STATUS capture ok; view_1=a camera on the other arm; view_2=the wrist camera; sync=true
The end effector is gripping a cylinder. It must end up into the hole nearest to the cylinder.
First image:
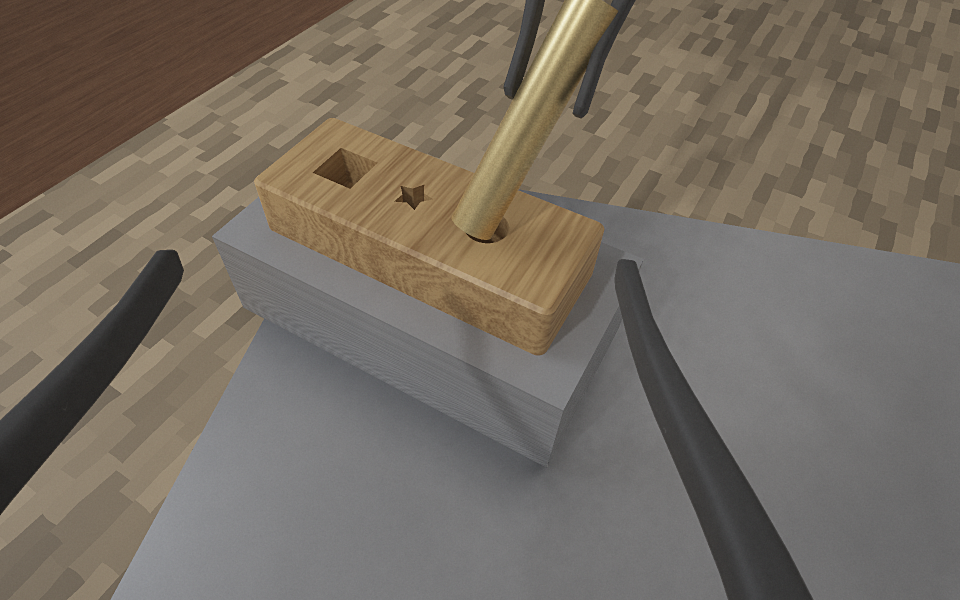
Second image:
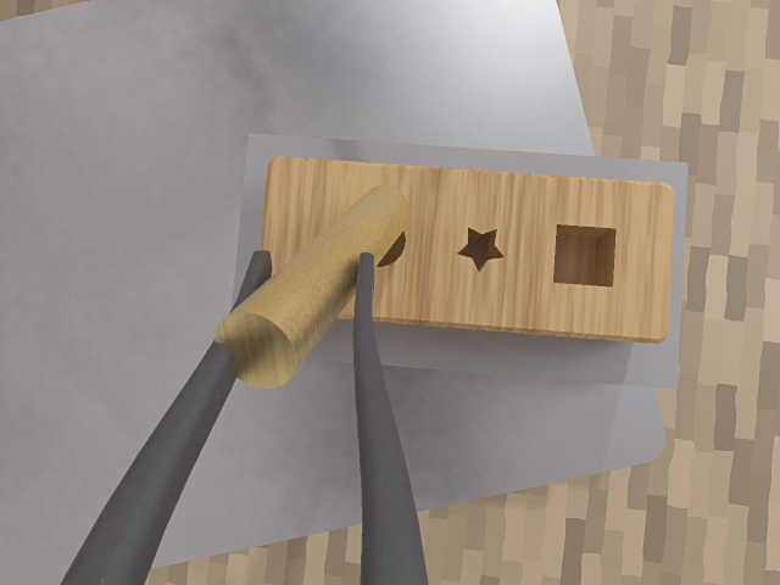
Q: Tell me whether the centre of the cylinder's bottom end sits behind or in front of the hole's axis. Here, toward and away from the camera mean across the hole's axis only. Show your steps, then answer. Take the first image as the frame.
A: Tip at (471, 226), hole at (486, 226)
Gap along the axis ≈ 5.9 mm
Pushed straight in, it lands at (471, 238)
Its miss has a component of 12.7 px toward the viewer
Scale that way ≈ 2.02 px/mm
Offset = 12.7 / 2.02 = 6.3 mm
So: in front
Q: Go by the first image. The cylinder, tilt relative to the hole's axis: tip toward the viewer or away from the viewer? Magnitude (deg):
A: toward, 23°
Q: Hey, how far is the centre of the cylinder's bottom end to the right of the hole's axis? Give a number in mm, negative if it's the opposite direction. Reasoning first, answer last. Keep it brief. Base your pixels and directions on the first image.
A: Tip at (471, 226), hole at (486, 226)
Gap along the axis ≈ 5.9 mm
Pushed straight in, it lands at (471, 238)
Its miss has a component of 14.7 px to the left
Scale that way ≈ 2.82 px/mm
Offset = 14.7 / 2.82 = 5.2 mm
So: -5.2
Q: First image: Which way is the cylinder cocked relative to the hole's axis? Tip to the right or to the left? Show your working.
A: Tip at (471, 226)
50 mm back along its center line: (544, 92)
If it were straight, that would be at (475, 98)
The difference has a component of 71.4 px to the right
At about 3.41 px/mm, that's 71.4 / 3.41 = 20.9 mm
Its top leans asin(20.9 / 50) = 25° that way, so its tip points to the left
So: left
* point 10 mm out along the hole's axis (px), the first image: (487, 206)
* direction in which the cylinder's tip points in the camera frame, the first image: [-0.46, 0.78, 0.44]
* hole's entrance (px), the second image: (378, 240)
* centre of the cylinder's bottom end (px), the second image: (385, 210)
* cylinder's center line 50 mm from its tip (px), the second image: (320, 281)
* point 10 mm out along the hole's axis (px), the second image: (377, 234)
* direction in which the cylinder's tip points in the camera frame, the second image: [0.28, -0.43, 0.86]
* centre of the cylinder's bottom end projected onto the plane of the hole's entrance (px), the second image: (386, 214)
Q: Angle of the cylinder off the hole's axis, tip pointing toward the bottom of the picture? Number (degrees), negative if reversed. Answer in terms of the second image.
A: -29
